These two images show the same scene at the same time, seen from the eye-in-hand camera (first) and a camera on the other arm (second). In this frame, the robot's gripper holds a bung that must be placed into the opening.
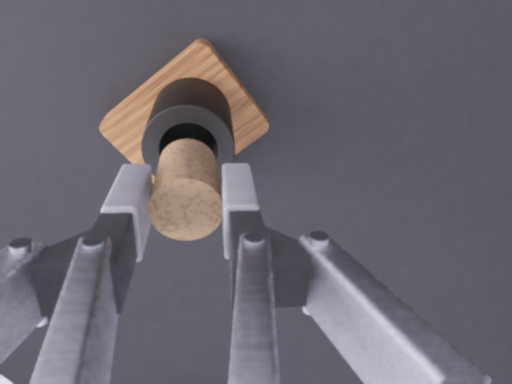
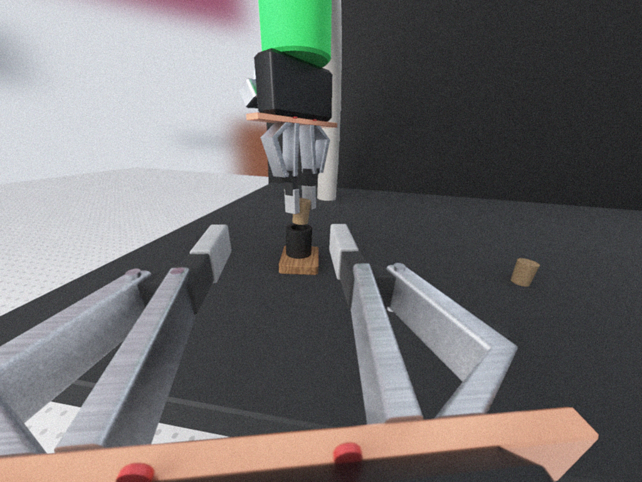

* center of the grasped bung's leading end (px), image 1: (188, 164)
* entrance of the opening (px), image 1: (188, 150)
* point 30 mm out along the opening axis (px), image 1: (184, 188)
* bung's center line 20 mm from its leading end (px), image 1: (186, 193)
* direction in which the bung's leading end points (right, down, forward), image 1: [-0.12, -0.54, 0.83]
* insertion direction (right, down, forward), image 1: [-0.09, -0.50, 0.86]
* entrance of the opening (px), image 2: (299, 227)
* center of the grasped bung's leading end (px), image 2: (300, 222)
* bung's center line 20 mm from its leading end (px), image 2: (301, 207)
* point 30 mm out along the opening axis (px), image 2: (299, 206)
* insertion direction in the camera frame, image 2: [-0.05, 0.92, 0.39]
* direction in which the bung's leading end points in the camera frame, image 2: [-0.10, 0.91, 0.39]
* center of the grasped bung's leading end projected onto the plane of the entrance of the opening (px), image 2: (300, 227)
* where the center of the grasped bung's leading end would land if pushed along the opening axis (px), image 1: (188, 155)

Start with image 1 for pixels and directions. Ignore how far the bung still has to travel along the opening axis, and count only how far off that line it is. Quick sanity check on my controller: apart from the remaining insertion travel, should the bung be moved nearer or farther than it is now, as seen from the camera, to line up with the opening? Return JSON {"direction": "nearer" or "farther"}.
{"direction": "nearer"}

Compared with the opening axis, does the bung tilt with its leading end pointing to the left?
yes

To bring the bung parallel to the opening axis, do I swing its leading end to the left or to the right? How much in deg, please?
2° right

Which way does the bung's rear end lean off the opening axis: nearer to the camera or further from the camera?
further

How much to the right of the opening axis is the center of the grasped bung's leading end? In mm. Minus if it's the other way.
+0.3

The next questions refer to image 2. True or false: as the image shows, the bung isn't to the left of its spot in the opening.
True

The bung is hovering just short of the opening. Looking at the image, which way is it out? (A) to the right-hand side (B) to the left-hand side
A
